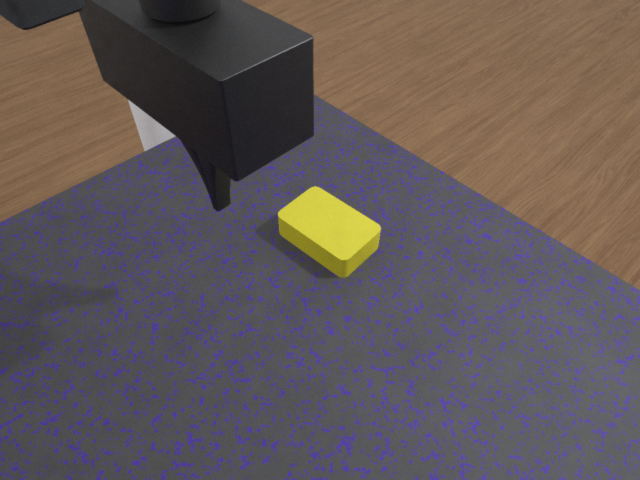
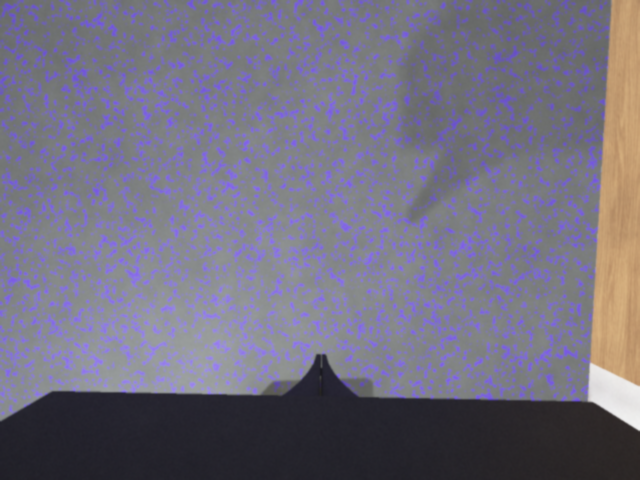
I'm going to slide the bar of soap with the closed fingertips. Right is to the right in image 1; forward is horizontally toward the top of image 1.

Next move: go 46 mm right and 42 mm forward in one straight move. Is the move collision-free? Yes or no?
Yes
